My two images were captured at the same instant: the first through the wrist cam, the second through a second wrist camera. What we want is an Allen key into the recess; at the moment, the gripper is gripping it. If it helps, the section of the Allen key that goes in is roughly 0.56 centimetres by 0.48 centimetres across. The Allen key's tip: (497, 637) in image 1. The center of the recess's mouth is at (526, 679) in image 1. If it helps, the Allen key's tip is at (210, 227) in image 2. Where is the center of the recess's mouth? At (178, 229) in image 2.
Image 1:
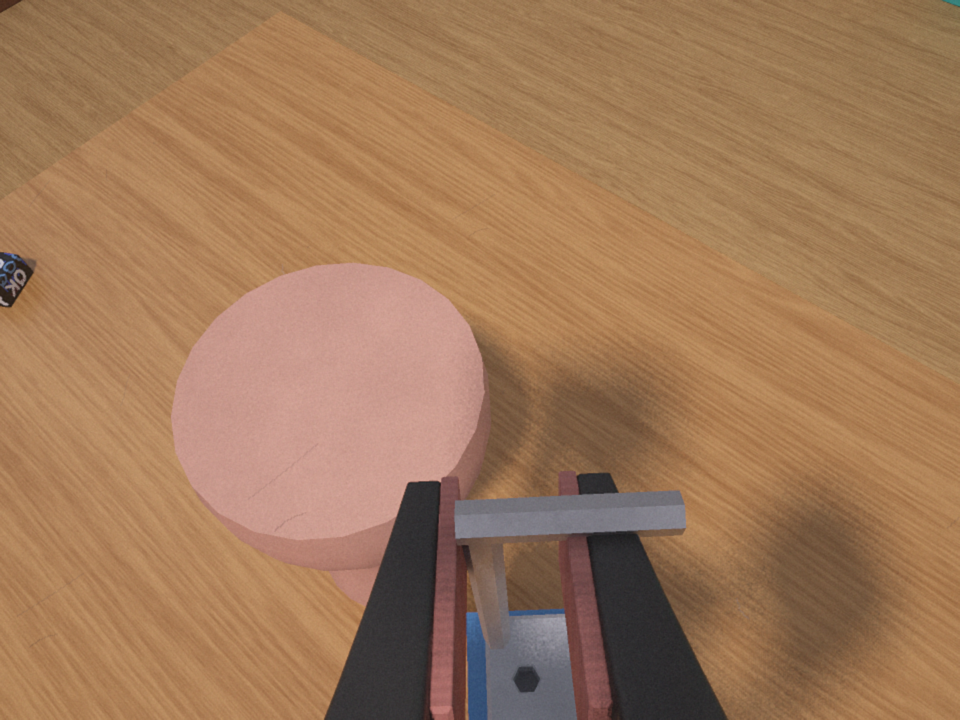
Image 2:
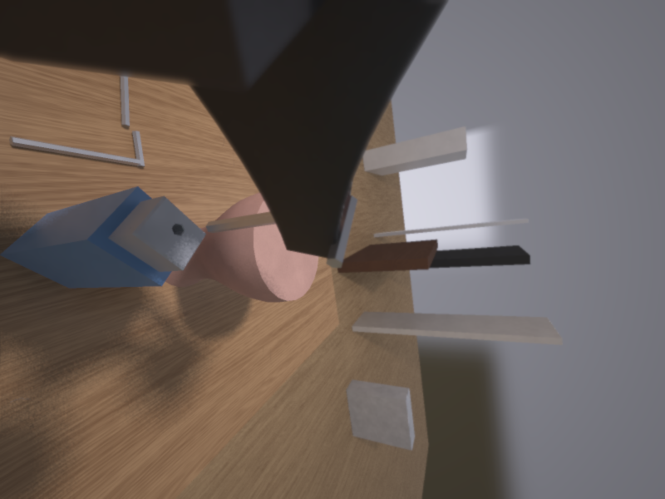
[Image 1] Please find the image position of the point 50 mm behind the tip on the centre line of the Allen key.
(486, 570)

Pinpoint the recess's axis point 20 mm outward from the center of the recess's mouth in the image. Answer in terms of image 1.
(526, 662)

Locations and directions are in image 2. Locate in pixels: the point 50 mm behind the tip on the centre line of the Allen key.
(298, 213)

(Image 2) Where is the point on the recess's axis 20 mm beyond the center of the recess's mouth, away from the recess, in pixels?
(208, 224)

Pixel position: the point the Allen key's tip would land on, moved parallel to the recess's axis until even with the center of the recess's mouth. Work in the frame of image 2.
(195, 229)

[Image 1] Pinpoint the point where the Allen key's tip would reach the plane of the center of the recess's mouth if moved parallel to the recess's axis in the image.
(498, 646)

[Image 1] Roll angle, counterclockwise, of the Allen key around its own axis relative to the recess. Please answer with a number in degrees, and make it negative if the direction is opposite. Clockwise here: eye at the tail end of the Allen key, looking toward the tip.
0

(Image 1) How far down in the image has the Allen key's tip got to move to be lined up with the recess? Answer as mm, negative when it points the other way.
+7

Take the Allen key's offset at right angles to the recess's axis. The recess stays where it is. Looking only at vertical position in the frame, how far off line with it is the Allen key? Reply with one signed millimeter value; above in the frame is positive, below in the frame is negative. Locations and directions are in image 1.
+7 mm
